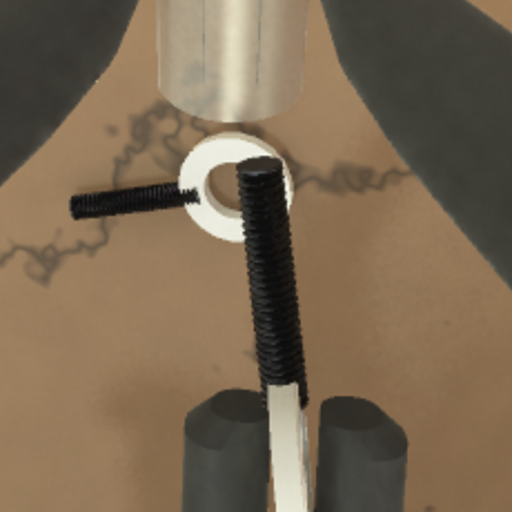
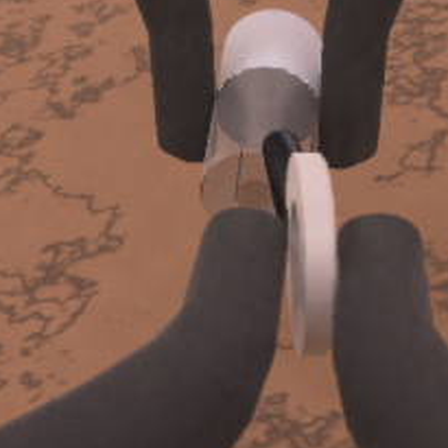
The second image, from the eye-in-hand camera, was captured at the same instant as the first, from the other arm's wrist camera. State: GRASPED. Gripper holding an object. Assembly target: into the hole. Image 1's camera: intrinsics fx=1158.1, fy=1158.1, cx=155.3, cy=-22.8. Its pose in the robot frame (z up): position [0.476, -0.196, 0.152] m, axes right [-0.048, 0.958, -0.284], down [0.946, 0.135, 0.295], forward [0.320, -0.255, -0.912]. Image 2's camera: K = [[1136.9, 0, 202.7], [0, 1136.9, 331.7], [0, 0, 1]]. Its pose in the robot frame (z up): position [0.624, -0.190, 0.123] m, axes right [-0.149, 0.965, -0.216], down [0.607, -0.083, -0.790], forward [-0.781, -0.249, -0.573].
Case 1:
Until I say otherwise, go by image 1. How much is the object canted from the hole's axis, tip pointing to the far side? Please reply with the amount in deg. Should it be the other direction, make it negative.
19

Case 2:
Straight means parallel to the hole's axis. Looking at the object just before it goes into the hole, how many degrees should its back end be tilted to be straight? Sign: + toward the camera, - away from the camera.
-19°

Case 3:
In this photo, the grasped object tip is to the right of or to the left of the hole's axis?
Right

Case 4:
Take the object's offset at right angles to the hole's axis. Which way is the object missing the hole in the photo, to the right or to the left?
It's missing it to the right.

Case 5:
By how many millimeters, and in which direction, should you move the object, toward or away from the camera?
8.8 mm away from the camera

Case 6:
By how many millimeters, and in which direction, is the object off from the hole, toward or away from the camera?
8.8 mm toward the camera

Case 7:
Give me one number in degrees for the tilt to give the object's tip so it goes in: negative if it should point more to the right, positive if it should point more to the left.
-9°

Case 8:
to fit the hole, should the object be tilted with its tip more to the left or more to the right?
right
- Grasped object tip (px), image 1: x=259, y=163
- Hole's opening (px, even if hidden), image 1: x=230, y=79
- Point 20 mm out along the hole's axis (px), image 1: x=224, y=256
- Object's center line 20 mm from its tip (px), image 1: x=284, y=391
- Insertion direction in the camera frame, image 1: [0.00, -0.88, -0.47]
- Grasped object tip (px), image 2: x=280, y=146
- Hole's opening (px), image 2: x=256, y=197
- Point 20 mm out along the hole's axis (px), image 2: x=240, y=329
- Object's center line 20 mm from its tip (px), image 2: x=300, y=223
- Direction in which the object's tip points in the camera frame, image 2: [-0.03, -0.48, 0.88]
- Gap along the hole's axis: 2.1 mm
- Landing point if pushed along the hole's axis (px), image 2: x=281, y=133
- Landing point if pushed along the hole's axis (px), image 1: x=260, y=142

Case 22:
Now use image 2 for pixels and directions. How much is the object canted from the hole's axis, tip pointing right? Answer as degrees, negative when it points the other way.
-7
